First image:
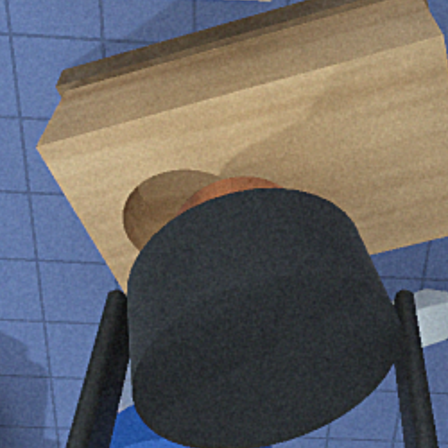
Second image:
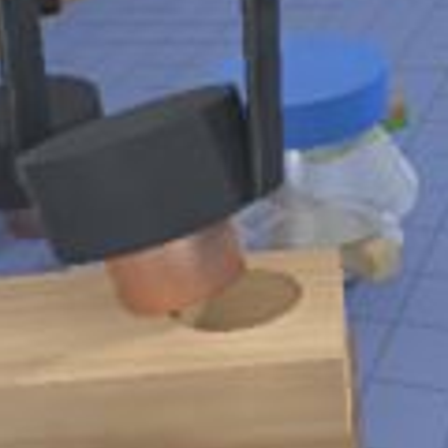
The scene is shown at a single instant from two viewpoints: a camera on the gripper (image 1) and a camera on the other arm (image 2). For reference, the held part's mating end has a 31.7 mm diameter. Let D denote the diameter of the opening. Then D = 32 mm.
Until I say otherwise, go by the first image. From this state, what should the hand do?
Tilt the held part's rear end 12° left, pivoting on its leading end. Move the held part 11 mm left and 3 mm away from the camera. Then push it straight in.
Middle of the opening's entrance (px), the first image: (188, 222)
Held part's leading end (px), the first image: (235, 225)
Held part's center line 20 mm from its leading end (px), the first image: (251, 287)
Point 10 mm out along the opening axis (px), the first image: (184, 250)
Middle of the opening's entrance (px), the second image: (235, 298)
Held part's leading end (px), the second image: (185, 287)
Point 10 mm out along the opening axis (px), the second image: (229, 260)
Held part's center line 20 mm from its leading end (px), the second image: (157, 209)
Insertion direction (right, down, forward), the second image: [0.15, 0.88, 0.44]
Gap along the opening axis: 3 mm
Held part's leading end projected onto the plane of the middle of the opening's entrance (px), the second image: (187, 299)
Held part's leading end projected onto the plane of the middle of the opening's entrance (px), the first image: (236, 216)
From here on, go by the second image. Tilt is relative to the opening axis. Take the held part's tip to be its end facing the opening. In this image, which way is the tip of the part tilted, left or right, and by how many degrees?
Right, 9 degrees
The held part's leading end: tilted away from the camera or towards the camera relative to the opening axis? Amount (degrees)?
8° towards
